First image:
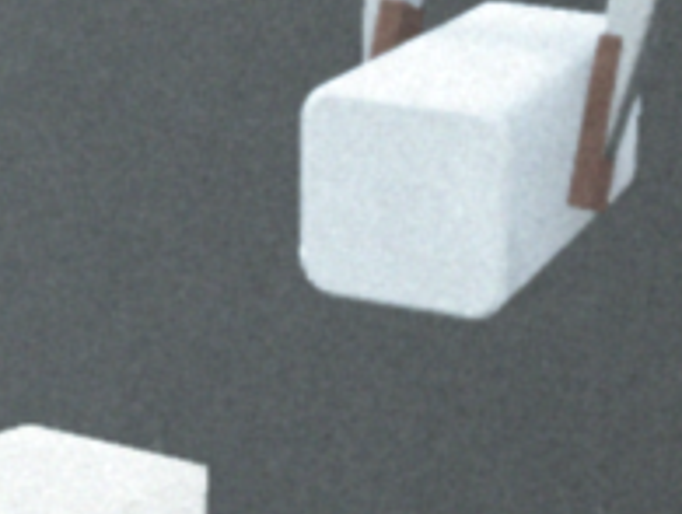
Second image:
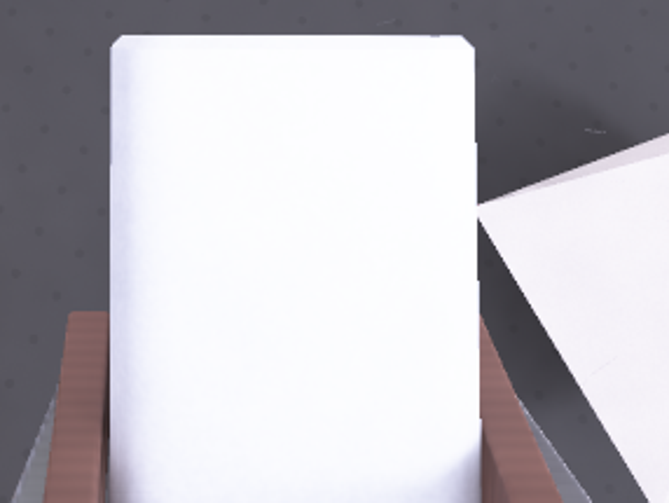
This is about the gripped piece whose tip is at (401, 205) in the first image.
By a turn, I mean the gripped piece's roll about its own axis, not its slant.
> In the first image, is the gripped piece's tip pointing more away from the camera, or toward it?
toward
